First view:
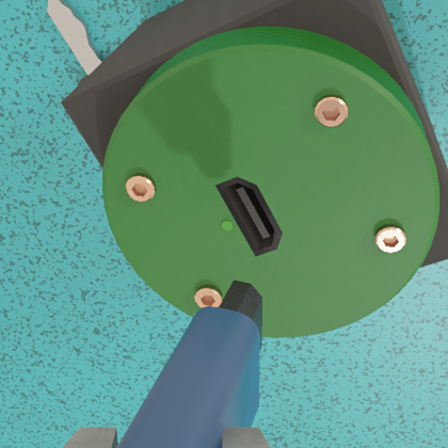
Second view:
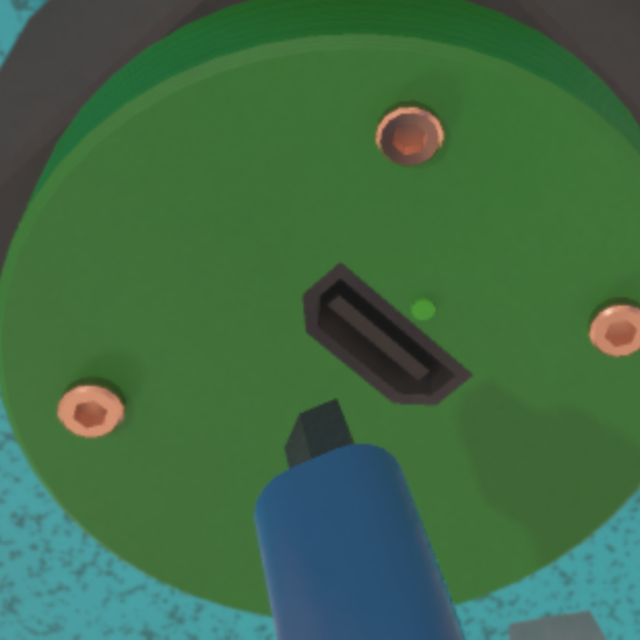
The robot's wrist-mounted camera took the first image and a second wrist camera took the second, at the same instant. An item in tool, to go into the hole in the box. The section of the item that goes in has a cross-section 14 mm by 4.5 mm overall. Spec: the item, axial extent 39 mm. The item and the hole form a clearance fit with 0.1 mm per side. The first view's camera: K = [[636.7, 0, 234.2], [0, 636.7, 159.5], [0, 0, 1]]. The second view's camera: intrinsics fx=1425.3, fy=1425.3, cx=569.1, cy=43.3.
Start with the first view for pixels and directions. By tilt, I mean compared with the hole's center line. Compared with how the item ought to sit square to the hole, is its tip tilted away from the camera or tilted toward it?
Toward it

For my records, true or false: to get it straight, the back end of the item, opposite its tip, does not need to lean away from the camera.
True

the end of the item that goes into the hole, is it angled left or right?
right

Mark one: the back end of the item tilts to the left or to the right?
left

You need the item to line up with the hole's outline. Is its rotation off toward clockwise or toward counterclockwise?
It's off toward clockwise.

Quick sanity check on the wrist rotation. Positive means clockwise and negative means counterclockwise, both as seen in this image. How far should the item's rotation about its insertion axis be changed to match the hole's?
-27°

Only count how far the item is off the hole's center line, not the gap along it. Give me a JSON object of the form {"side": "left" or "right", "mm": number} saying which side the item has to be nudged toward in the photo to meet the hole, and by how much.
{"side": "left", "mm": 2.4}

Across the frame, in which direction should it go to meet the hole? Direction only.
left

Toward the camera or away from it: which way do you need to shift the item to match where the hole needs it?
Toward

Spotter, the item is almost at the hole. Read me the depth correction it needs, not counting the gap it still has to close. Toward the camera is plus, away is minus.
+4.1 mm
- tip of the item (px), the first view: (248, 318)
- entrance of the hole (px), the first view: (252, 215)
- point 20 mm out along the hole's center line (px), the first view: (238, 284)
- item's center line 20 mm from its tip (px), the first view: (199, 421)
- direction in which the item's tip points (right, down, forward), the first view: [0.33, -0.44, 0.83]
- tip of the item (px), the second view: (336, 487)
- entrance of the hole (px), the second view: (379, 344)
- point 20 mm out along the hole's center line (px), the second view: (380, 503)
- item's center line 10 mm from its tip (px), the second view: (362, 579)
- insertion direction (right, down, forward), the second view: [-0.13, -0.39, 0.91]
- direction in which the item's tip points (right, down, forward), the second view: [-0.31, -0.31, 0.90]
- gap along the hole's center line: 22.4 mm
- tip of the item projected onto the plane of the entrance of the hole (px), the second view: (343, 308)
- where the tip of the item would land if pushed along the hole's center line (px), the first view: (262, 237)

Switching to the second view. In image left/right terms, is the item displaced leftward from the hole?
Yes

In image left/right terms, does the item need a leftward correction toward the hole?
No

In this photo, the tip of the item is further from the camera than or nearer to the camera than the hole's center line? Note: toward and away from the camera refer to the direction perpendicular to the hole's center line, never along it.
nearer
